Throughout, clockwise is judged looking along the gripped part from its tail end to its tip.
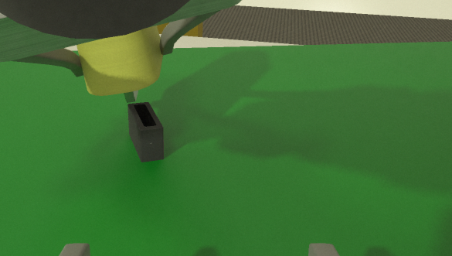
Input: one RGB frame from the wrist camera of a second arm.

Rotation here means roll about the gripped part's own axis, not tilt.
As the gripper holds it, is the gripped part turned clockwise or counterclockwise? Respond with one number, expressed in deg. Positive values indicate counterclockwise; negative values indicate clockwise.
-14
